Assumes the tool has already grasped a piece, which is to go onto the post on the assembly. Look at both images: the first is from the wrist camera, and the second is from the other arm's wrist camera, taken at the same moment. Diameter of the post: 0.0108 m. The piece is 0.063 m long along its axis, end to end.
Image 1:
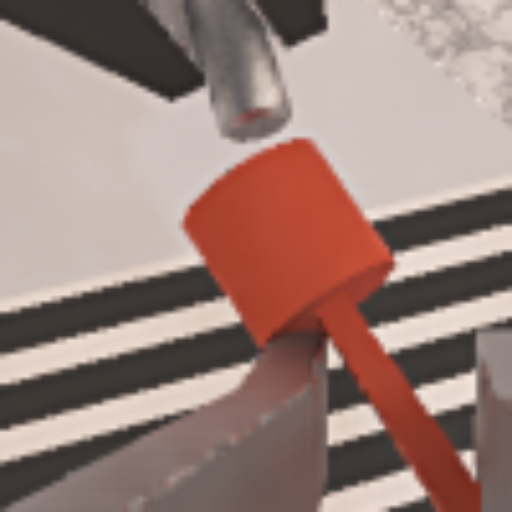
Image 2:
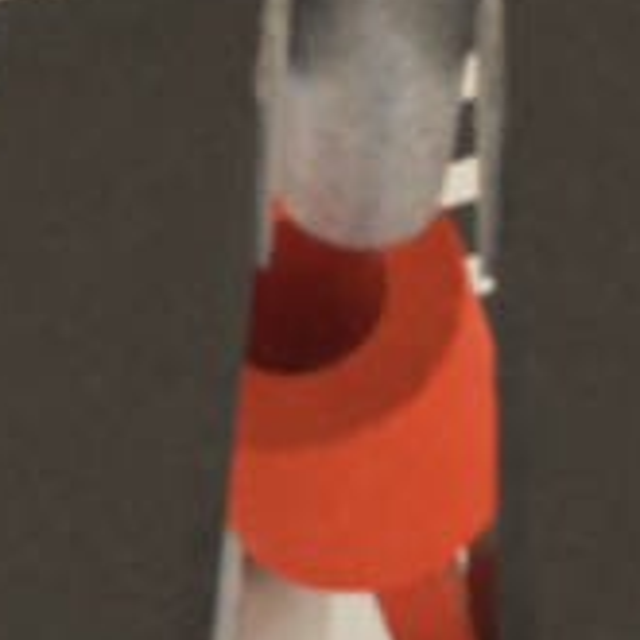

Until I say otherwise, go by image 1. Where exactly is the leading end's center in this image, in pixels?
[248, 185]
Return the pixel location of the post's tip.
[258, 129]
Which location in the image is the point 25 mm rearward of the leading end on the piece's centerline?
[347, 333]
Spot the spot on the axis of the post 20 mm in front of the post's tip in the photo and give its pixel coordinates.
[297, 259]
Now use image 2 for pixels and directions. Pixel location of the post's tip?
[357, 185]
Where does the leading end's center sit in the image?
[299, 292]
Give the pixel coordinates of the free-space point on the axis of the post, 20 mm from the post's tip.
[332, 360]
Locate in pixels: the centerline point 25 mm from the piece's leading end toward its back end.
[372, 470]
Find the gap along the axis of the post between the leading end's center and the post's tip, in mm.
8.3 mm
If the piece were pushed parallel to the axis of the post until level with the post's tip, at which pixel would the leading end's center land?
[308, 217]
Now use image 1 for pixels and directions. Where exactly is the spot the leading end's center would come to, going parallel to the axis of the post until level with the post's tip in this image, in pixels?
[233, 131]
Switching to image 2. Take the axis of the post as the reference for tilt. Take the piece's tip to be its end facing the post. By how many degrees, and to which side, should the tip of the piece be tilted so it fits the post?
16° to the right
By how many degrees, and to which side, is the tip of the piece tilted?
16° to the left
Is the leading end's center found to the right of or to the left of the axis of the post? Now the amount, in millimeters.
Left, 2.8 mm
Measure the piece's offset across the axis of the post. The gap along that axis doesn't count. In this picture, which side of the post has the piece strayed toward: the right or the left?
It has strayed toward the left.
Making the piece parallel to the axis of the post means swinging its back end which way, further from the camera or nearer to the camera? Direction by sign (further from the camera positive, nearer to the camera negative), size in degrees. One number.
-5
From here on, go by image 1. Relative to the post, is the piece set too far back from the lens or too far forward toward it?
Too far forward toward the lens, 1.9 mm.
